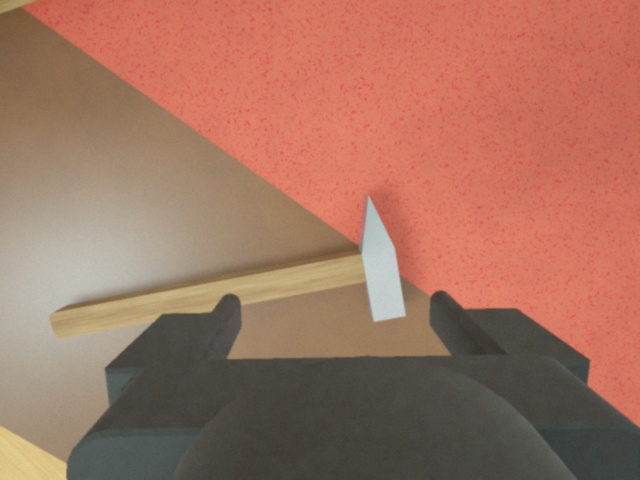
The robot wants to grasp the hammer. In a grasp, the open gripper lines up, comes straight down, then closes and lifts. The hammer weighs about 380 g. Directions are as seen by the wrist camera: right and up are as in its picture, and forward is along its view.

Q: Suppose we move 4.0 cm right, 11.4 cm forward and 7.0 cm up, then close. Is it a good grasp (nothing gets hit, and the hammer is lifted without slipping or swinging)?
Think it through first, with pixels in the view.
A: Open fingertips: (329, 186) and (440, 184)
Their height above the table: 1.5 cm
Way in: clear.
The fingers overlap it by 0.9 cm from their tips.
They only catch its edge, so the first finger pushes it aside.
Answer: No
